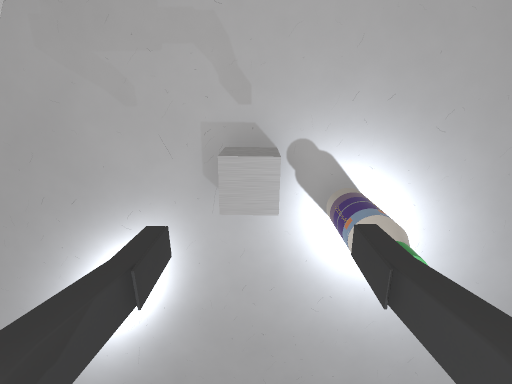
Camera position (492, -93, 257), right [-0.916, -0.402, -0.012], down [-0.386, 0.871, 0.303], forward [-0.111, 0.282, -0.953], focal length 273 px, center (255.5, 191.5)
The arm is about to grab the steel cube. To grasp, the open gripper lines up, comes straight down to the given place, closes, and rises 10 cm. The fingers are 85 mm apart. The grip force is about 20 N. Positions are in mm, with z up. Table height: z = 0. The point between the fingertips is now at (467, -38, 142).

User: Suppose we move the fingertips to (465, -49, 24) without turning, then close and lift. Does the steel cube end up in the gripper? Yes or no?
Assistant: Yes

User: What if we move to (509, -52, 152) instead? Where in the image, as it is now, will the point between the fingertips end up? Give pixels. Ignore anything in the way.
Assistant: (179, 185)

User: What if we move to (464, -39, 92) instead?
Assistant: (265, 204)

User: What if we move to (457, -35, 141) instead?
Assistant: (276, 252)

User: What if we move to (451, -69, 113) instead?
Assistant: (310, 178)

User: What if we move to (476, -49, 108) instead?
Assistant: (253, 190)

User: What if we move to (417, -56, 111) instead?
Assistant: (351, 220)

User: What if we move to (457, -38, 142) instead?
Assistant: (278, 247)

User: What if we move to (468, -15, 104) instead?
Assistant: (243, 240)
